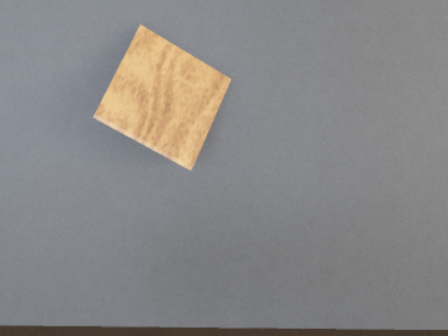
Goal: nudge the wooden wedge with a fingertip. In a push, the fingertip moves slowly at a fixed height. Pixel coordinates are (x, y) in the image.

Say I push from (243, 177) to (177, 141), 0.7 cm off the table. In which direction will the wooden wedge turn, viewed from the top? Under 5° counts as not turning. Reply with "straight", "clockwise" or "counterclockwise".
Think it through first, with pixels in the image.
In the image, it goes mostly left.
The center of mass is at (158, 108).
The push's line passes below the center of mass.
Pushing left, below the center of mass, turns it clockwise.
Answer: clockwise
